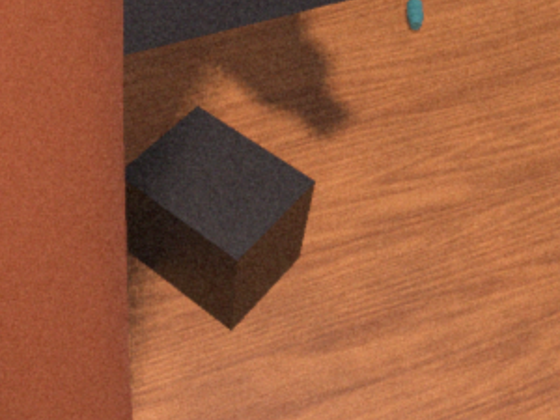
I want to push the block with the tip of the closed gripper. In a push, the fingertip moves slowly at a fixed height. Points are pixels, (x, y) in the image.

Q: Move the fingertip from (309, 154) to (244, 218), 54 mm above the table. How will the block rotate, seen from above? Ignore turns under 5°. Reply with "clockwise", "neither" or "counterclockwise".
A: clockwise
